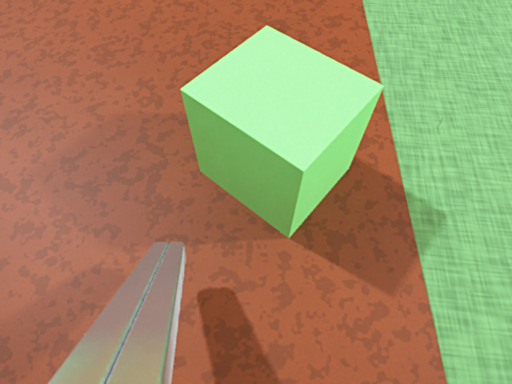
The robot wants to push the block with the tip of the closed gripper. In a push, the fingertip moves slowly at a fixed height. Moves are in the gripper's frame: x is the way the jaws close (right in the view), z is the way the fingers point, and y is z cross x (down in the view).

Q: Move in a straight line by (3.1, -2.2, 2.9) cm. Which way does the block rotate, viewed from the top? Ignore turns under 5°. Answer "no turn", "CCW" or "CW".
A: no turn

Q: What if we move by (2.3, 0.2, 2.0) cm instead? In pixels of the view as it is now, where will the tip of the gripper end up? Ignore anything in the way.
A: (245, 225)
